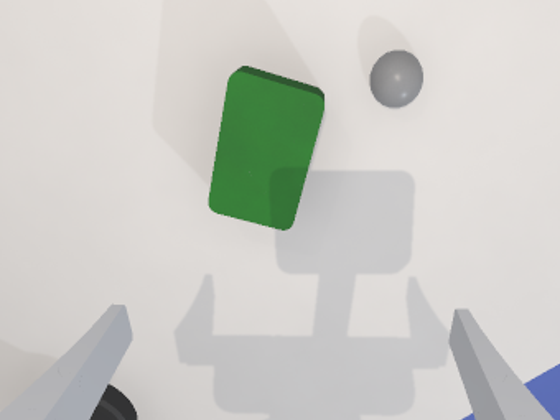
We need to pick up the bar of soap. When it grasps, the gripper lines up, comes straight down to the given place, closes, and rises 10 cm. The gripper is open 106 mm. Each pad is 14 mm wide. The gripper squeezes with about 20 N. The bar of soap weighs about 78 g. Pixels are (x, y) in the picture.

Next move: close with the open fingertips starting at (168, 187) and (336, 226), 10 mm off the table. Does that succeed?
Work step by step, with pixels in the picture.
Way in: clear.
The fingers overlap it by 13 mm from their tips.
Width at the pads: 51 mm
Once gripped, the pads press on it head-on.
Weight: about 78 g
Center of mass: (265, 152), 37 mm horizontally from the middle of where it's gripped
The pads can hold that.
Answer: Yes.
